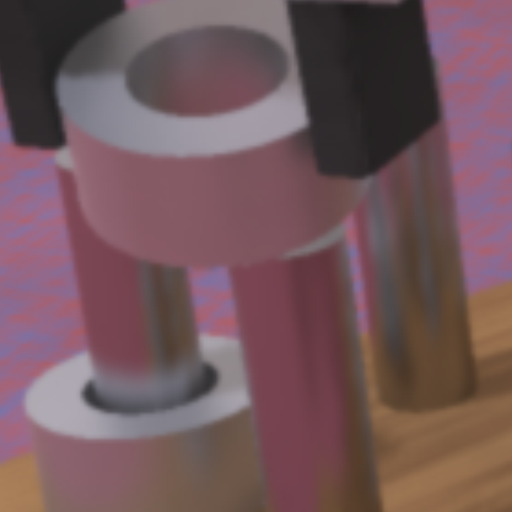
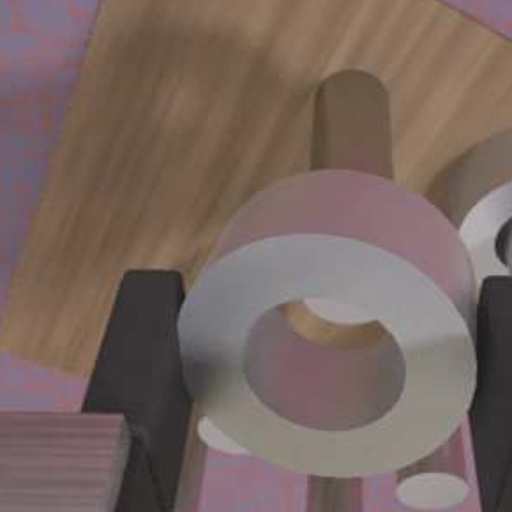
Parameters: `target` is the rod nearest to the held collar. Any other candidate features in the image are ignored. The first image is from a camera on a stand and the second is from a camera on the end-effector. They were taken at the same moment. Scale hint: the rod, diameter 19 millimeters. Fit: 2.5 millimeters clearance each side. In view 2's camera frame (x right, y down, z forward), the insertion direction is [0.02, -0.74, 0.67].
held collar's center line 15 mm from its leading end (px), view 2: (328, 345)
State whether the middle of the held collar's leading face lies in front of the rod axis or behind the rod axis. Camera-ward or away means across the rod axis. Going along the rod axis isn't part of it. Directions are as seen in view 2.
in front
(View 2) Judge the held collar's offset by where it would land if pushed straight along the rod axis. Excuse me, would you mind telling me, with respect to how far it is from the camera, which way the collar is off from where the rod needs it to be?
Too near the camera
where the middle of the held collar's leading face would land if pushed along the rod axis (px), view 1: (240, 273)
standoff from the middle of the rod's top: 15.3 mm
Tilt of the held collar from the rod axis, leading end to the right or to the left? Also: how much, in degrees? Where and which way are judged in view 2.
8 deg right
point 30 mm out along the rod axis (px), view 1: (259, 57)
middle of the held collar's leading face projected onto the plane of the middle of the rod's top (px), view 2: (344, 230)
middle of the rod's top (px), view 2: (350, 291)
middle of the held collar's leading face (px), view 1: (227, 182)
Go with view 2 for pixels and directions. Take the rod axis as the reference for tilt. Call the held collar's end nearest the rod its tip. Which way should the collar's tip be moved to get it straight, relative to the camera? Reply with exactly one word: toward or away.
toward
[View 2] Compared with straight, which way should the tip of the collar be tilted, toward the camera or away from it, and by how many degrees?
Toward the camera, 13°
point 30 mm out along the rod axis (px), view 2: (349, 420)
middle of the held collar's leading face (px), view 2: (343, 291)
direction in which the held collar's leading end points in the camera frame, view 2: [0.15, -0.56, 0.82]
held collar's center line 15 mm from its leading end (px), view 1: (213, 102)
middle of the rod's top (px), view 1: (285, 235)
